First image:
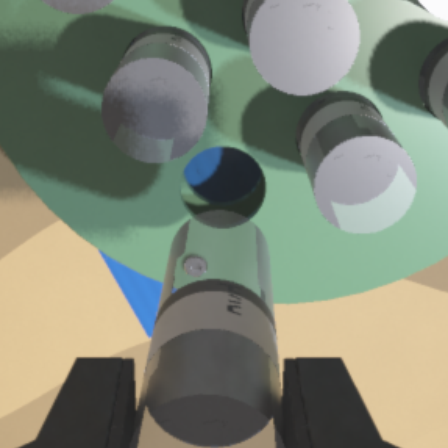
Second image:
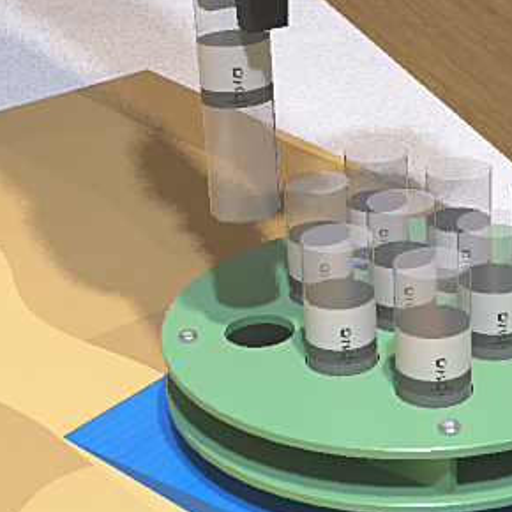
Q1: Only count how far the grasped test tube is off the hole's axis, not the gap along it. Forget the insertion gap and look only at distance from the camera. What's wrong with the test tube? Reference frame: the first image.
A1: Too far from the camera.
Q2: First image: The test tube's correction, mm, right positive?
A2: 0.7 mm
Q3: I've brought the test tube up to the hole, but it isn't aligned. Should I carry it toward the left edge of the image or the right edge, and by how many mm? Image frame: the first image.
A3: The right edge, 0.7 mm
